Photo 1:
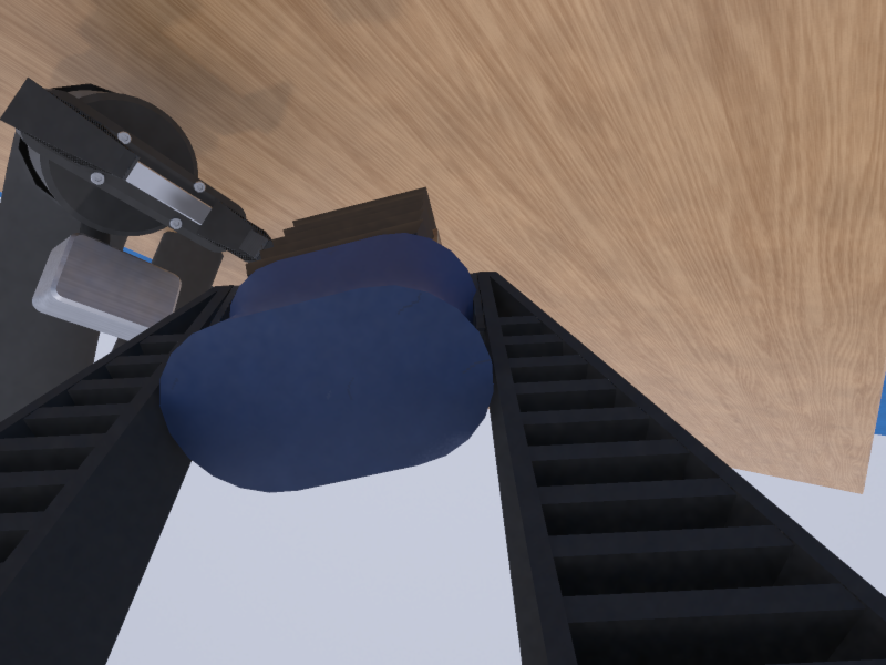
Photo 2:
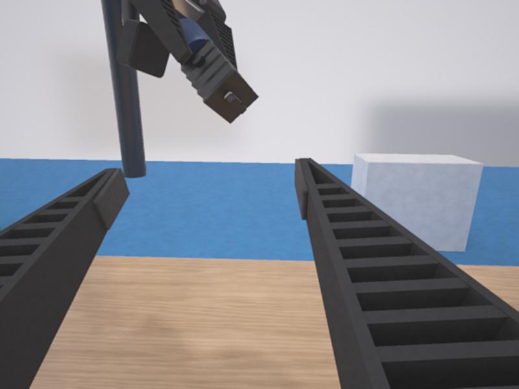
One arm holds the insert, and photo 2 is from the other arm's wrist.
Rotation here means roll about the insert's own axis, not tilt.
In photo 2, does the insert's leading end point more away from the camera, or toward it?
toward

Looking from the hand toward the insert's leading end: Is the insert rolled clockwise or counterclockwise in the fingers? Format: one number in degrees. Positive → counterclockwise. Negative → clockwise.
11

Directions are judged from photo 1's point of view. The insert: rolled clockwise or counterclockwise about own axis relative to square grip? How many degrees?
counterclockwise, 11 degrees

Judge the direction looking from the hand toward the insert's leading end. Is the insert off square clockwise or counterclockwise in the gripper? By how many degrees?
counterclockwise, 11 degrees

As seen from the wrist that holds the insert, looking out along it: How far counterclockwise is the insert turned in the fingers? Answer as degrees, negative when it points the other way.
11
